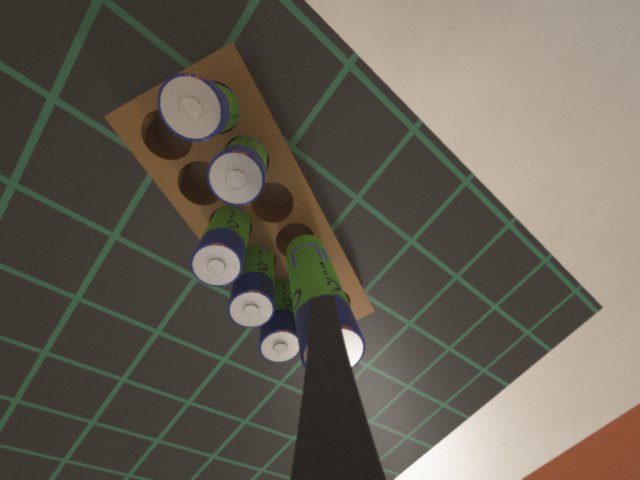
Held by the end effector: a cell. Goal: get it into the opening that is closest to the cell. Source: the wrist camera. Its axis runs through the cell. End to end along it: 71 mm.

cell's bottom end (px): (305, 252)
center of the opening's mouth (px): (295, 241)
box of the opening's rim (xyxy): [276, 223, 315, 258]
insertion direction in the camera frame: [-0.15, -0.41, 0.90]
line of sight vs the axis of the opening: 25 deg
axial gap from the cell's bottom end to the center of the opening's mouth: 20.3 mm
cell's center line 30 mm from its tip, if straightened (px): (312, 283)
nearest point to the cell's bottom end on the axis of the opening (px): (298, 257)
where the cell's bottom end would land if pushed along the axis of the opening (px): (302, 237)
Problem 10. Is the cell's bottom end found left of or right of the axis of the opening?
right
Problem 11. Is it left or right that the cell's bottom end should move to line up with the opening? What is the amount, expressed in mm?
left, 4.2 mm
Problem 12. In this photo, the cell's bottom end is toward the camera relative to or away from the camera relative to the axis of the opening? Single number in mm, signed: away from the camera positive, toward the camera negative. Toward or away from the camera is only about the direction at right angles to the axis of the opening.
-1.5
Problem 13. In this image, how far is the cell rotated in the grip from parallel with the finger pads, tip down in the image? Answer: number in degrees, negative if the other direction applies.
0
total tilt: 1 deg
